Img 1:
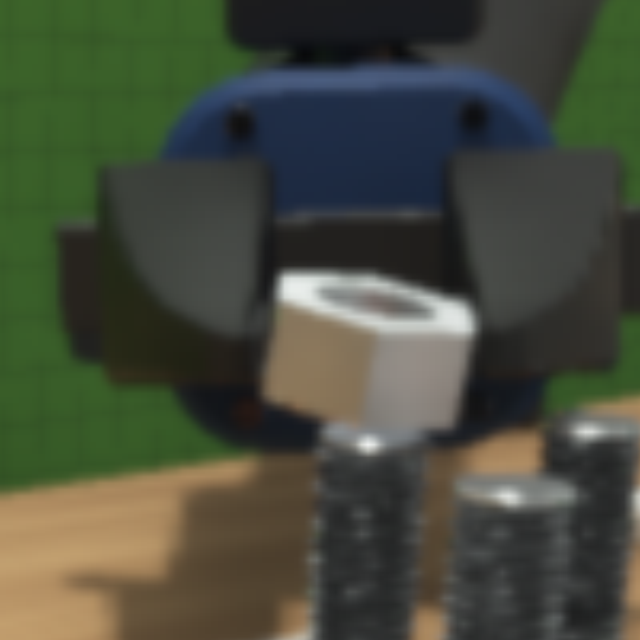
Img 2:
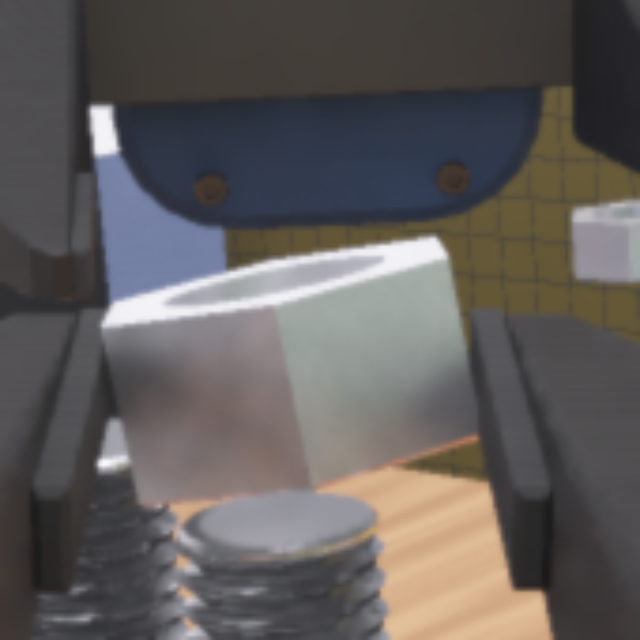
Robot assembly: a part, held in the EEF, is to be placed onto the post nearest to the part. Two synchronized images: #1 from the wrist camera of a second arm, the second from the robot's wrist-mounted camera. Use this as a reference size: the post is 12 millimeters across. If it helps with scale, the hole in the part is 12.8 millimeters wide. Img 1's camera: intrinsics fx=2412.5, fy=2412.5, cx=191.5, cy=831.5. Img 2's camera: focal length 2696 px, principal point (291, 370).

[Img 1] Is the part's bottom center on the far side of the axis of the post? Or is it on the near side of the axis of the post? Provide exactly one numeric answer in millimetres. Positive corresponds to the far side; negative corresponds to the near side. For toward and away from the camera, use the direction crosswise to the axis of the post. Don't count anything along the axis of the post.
-0.7
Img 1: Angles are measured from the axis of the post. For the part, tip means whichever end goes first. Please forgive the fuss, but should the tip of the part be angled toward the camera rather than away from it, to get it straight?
Yes
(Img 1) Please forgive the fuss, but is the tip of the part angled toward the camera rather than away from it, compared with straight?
No
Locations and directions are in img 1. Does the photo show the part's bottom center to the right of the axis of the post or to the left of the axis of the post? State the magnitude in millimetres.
2.1 mm left
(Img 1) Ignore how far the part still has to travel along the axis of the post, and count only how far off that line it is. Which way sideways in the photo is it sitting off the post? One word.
left
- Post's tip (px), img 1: (374, 433)
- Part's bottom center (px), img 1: (356, 400)
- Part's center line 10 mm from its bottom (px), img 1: (375, 304)
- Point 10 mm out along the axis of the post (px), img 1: (382, 335)
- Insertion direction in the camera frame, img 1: [-0.05, 0.94, 0.35]
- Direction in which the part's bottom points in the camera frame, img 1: [-0.16, 0.89, 0.43]
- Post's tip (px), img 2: (277, 518)
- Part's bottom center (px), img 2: (310, 455)
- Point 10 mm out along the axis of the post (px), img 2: (262, 347)
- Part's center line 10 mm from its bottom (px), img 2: (274, 284)
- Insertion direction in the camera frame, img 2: [0.08, 0.97, 0.23]
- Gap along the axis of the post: 3.4 mm
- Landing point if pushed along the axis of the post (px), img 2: (314, 512)
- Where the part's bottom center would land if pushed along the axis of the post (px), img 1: (354, 433)
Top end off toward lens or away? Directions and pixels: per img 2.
away
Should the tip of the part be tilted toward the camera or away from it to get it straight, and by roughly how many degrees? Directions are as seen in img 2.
Away from the camera, 5°
